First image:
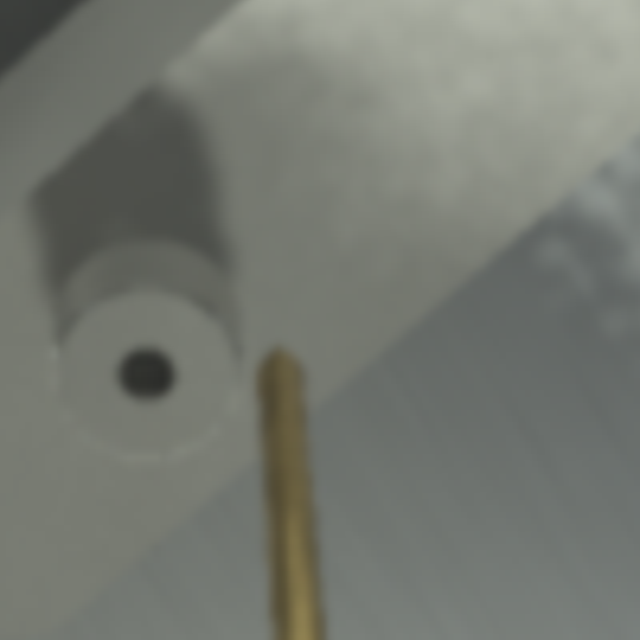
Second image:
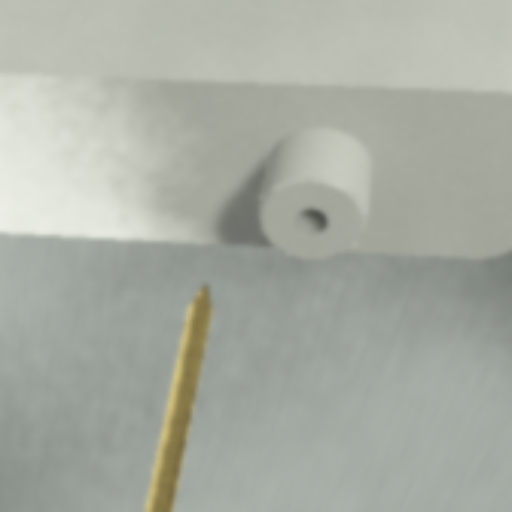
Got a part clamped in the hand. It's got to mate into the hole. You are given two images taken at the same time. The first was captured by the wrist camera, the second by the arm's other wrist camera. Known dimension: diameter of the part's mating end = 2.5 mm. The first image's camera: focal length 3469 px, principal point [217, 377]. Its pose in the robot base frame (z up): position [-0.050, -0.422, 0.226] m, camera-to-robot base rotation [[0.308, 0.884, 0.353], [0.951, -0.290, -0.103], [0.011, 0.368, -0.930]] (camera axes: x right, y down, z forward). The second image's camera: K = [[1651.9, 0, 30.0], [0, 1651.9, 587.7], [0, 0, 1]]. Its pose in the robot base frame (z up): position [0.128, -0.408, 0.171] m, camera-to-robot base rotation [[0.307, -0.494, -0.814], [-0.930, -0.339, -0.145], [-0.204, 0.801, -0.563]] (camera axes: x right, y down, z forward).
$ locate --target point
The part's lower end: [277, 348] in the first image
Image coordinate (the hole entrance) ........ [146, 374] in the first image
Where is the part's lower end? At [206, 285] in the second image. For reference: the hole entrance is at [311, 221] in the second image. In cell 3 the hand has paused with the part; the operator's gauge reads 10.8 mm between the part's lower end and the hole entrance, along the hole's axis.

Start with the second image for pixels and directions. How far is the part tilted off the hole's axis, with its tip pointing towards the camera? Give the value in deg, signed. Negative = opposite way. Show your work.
If it were straight, the part would be seen about 44° from end-on
It's seen about 44° from end-on
Its back end leans 44 - 44 = 0°
Answer: 0
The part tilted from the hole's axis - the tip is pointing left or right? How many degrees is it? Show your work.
Tip at [206, 285]
20 mm back along its center line: [174, 437]
If it were straight, that would be at [174, 437]
The difference has a component of 0.0 px right
At about 10.94 px/mm, that's 0.0 / 10.94 = 0.0 mm
Its back end leans asin(0.0 / 20) = 0° that way
Answer: 0°
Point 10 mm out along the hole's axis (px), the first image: [145, 442]
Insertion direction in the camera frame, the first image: [-0.01, -0.37, 0.93]
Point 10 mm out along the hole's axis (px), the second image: [300, 290]
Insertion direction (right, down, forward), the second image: [0.20, -0.80, 0.56]
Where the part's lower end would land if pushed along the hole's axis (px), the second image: [221, 211]
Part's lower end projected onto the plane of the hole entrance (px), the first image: [272, 280]
